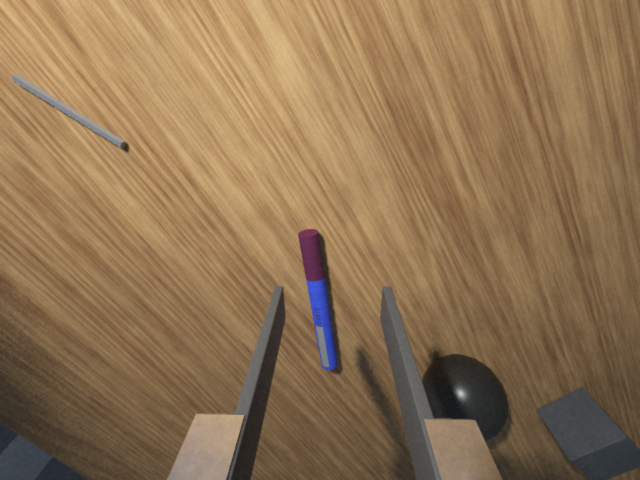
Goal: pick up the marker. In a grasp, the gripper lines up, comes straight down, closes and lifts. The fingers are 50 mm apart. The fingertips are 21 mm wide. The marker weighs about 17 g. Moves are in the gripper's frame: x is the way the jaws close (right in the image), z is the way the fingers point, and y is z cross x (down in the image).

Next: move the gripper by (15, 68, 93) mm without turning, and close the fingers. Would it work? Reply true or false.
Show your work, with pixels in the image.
Open fingertips: (321, 301) and (377, 301)
Their height above the table: 2 mm
Way in: a finger hits the marker at (318, 302).
Answer: false

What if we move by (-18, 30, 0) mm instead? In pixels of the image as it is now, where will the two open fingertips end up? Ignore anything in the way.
(256, 344) and (344, 345)

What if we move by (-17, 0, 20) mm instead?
(261, 280) and (346, 281)

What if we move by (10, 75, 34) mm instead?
(312, 357) and (380, 358)

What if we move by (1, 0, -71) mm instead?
(255, 440) and (420, 444)
